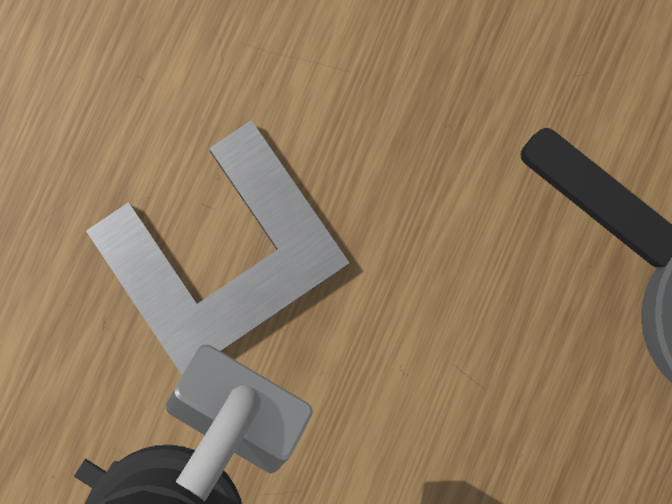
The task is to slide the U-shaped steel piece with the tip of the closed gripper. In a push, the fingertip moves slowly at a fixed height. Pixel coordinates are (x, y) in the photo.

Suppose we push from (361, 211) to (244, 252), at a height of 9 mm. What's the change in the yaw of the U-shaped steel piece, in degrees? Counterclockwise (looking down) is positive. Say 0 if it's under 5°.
0
